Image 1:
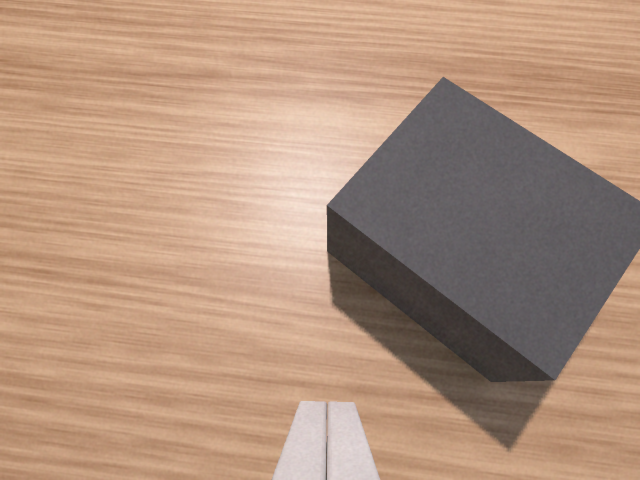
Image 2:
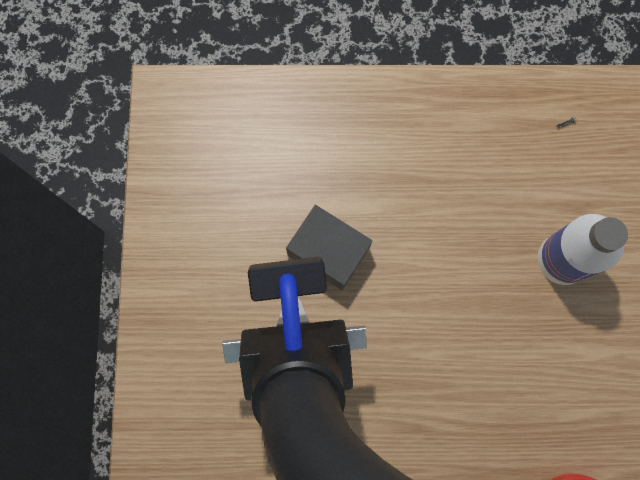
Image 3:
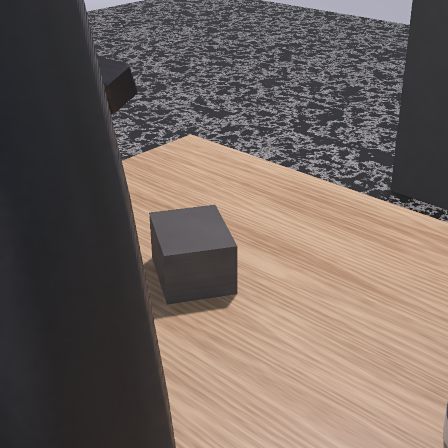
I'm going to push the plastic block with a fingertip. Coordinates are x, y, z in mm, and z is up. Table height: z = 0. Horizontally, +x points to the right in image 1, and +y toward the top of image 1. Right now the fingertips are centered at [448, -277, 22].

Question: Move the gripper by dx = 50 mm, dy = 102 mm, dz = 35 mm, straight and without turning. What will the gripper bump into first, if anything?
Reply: The plastic block

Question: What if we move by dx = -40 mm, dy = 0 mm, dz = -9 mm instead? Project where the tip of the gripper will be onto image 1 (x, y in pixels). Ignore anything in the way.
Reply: [189, 415]

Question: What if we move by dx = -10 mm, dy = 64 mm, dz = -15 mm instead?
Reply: [297, 218]

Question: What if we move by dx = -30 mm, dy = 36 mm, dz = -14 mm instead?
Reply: [235, 295]

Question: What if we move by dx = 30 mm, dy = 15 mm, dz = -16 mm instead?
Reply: [422, 361]
